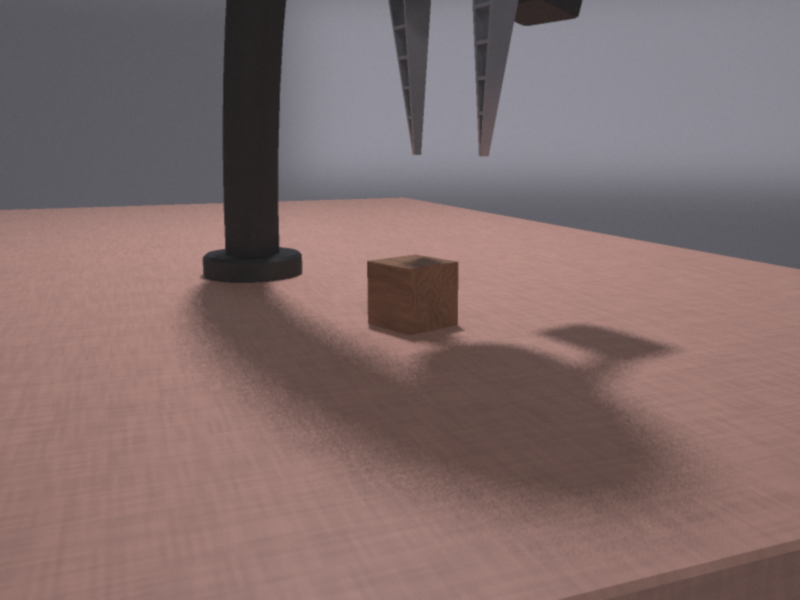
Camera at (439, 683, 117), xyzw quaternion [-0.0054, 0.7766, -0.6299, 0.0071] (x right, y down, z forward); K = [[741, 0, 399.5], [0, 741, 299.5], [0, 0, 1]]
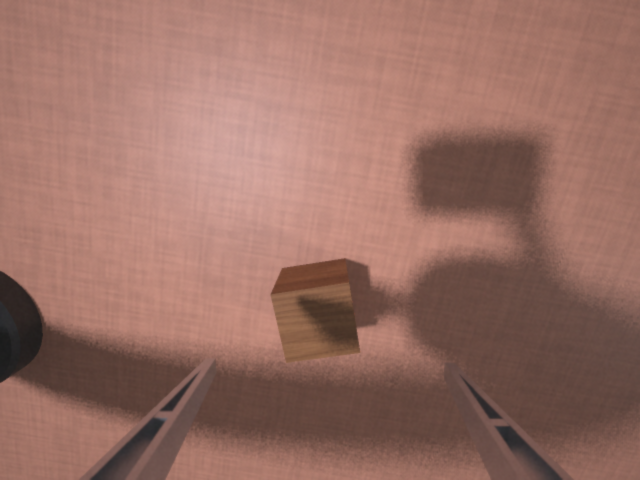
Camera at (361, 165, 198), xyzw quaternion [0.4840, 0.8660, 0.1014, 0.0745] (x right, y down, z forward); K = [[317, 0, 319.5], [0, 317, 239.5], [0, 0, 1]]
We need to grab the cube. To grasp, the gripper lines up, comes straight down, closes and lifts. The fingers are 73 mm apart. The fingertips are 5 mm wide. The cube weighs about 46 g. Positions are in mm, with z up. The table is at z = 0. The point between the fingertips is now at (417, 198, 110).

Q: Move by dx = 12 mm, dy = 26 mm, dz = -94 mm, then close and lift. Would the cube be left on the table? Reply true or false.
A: true

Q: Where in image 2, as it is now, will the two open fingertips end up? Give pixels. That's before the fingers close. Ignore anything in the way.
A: (296, 305) and (413, 306)

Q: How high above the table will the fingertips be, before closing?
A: 16 mm

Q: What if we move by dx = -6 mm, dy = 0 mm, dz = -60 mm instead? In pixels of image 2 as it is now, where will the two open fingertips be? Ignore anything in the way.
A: (262, 281) and (408, 283)

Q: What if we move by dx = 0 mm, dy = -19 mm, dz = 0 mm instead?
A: (161, 336) and (392, 340)

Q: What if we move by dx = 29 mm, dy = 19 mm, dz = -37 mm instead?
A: (253, 379) and (411, 383)
